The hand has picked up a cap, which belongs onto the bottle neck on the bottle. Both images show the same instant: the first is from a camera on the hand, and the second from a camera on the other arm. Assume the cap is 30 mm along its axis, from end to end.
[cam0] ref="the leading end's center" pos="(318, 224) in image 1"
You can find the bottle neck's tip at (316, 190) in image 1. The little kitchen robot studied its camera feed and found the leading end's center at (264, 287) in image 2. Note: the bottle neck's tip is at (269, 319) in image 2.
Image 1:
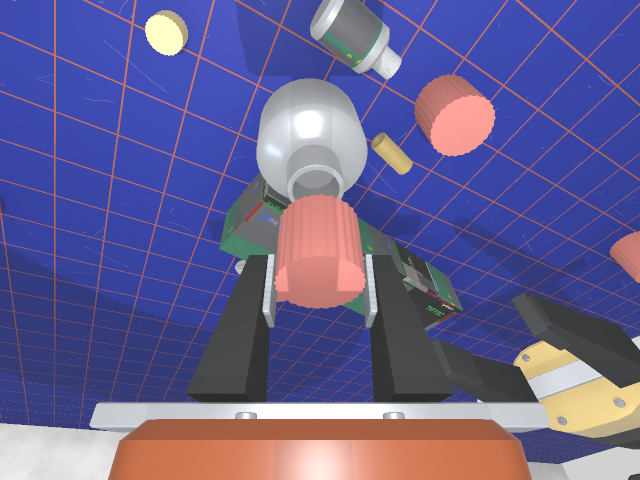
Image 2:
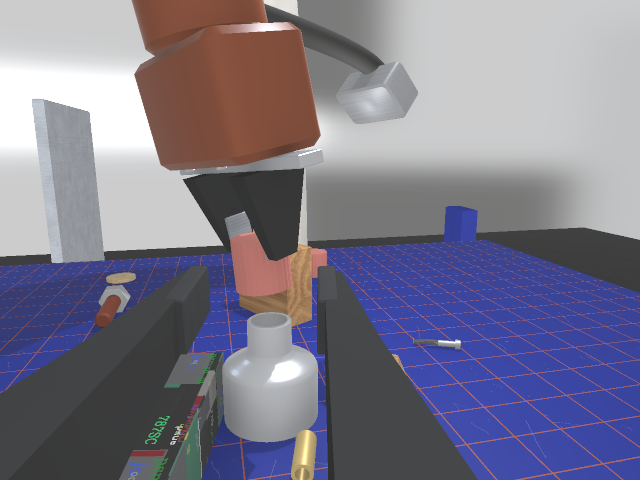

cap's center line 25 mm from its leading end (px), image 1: (320, 273)
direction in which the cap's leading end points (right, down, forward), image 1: [-0.02, -0.74, 0.68]
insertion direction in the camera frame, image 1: [-0.07, -0.69, 0.72]
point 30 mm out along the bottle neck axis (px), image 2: (267, 270)
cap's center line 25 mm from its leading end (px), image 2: (259, 244)
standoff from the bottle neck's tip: 20.7 mm
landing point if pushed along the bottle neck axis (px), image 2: (265, 320)
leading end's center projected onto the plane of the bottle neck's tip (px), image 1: (315, 195)
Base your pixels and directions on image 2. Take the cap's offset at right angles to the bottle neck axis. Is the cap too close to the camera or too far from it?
Too close
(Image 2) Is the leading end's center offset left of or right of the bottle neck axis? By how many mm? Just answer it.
left, 2.1 mm
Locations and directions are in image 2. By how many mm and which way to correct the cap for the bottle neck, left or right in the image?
2.1 mm right
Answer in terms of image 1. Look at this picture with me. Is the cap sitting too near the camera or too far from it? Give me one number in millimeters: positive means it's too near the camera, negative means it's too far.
-2.5 mm
